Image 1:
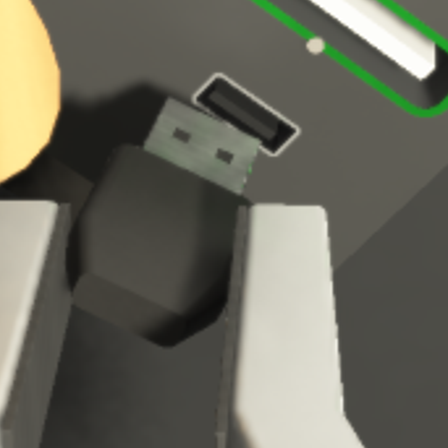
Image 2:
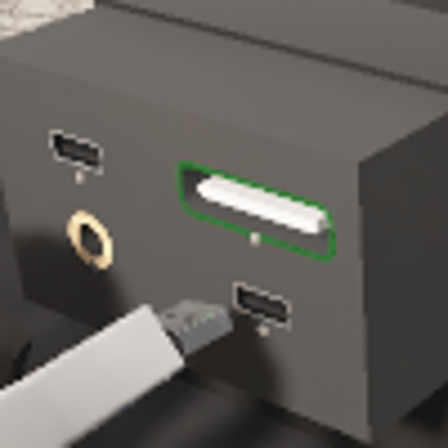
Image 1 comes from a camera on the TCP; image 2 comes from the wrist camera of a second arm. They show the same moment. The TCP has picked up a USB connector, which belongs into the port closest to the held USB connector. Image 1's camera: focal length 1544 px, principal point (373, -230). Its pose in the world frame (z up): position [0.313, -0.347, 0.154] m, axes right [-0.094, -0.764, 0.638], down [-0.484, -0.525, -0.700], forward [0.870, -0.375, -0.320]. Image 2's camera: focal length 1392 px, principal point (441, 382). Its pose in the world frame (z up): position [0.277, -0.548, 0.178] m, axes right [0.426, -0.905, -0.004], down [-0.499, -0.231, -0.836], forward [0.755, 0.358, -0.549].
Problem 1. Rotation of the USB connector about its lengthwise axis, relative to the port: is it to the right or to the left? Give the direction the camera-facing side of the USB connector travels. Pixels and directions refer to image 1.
left
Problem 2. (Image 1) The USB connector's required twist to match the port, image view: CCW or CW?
CW
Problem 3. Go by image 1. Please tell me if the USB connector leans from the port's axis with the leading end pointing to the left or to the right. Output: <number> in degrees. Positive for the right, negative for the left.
7
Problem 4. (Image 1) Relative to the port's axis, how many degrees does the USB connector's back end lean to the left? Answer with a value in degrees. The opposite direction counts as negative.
7
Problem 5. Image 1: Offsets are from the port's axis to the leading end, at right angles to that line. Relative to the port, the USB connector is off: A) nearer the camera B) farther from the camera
A
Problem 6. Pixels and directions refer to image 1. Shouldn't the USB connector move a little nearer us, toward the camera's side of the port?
No
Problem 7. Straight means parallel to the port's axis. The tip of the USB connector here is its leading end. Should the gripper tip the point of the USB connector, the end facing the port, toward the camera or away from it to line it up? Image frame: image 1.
Toward the camera
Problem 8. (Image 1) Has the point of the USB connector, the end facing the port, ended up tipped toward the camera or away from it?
Away from it
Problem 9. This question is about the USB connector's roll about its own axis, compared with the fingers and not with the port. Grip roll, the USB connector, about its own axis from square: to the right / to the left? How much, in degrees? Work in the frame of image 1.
23 degrees right
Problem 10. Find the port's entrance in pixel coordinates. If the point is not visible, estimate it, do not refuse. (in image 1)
(246, 114)
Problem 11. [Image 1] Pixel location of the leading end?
(208, 132)
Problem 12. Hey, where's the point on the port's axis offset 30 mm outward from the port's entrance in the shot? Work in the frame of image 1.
(213, 286)
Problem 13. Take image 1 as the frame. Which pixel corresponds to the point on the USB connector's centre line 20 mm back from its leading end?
(160, 239)
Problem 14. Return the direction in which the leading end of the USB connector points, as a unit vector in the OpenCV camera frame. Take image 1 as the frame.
[0.15, -0.34, 0.93]
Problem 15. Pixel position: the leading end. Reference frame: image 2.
(209, 314)
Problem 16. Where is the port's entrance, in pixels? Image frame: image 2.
(261, 305)
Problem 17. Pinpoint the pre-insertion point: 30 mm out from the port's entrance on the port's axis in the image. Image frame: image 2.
(139, 381)
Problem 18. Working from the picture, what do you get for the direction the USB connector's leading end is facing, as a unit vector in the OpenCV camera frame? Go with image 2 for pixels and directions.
[0.66, -0.44, 0.60]
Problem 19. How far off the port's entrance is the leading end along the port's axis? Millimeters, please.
8.2 mm
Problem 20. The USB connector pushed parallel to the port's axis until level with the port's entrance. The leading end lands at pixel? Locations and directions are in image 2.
(241, 295)
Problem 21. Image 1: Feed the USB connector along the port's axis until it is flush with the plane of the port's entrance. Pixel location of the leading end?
(217, 91)
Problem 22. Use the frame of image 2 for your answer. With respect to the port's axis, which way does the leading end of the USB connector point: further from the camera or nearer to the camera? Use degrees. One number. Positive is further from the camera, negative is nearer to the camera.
-6
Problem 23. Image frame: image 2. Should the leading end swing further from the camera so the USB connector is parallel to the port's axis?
yes
